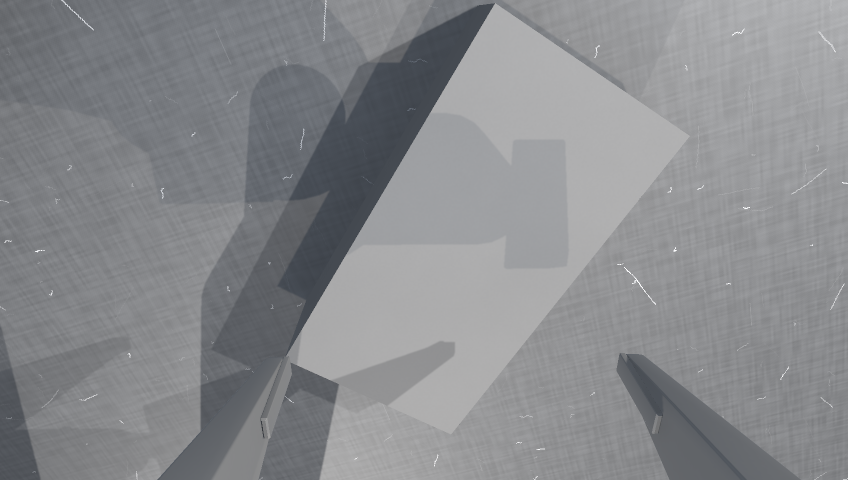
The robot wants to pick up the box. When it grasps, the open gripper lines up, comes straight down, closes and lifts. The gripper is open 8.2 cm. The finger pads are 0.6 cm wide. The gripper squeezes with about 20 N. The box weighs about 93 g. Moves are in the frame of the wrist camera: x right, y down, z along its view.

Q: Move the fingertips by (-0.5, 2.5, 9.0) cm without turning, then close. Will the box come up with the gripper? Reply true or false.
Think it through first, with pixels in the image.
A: Open fingertips: (333, 372) and (525, 370)
Their height above the table: 1.1 cm
Way in: clear.
The fingers overlap it by 3.0 cm from their tips.
They meet a corner or a slope.
That's too steep for friction to hold.
Answer: false

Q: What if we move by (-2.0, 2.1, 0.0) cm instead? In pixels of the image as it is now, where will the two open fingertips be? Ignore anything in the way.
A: (210, 448) and (537, 444)

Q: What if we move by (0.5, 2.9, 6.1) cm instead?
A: (347, 404) and (569, 401)
